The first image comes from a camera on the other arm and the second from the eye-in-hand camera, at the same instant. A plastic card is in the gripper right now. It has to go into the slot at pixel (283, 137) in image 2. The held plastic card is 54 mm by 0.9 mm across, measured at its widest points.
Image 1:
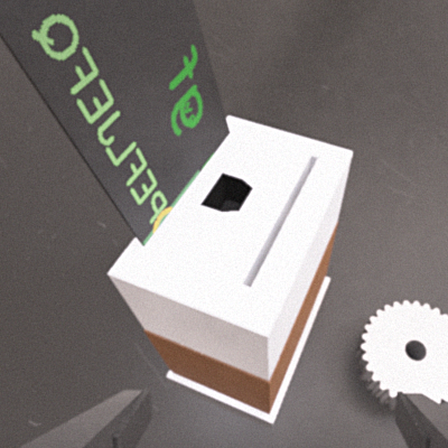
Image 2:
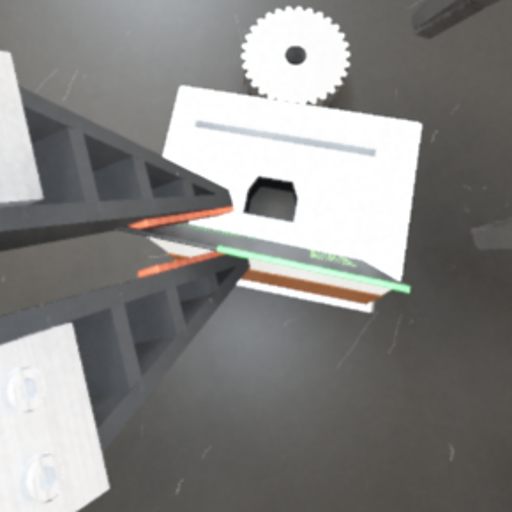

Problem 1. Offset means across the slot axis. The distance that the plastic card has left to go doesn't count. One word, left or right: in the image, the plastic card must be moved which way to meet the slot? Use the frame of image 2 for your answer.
right
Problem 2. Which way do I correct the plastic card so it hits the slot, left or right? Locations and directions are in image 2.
right
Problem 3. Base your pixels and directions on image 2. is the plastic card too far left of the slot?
yes
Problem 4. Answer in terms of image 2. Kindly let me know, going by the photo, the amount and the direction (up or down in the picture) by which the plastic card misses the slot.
Down, 31.3 mm
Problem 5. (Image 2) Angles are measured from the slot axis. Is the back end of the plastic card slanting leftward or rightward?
It slants leftward.
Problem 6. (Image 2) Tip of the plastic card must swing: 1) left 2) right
1
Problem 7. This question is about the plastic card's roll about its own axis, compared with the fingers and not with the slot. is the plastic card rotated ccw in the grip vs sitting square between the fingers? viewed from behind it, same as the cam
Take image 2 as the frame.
no
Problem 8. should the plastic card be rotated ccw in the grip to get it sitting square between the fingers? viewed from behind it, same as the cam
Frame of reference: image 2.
yes
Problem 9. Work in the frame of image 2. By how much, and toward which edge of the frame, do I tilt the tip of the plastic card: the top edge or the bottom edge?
10° toward the bottom edge
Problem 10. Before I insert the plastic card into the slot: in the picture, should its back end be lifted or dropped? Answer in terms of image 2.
Lifted
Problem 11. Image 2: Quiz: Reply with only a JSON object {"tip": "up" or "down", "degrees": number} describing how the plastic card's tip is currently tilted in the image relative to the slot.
{"tip": "up", "degrees": 10}
